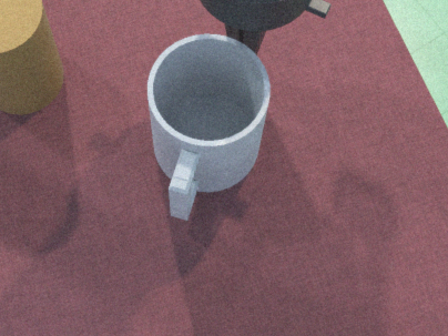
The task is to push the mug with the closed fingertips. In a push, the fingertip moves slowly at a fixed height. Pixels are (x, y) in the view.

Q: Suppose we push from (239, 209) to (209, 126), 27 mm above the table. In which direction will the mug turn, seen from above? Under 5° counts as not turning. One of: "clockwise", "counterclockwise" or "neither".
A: counterclockwise
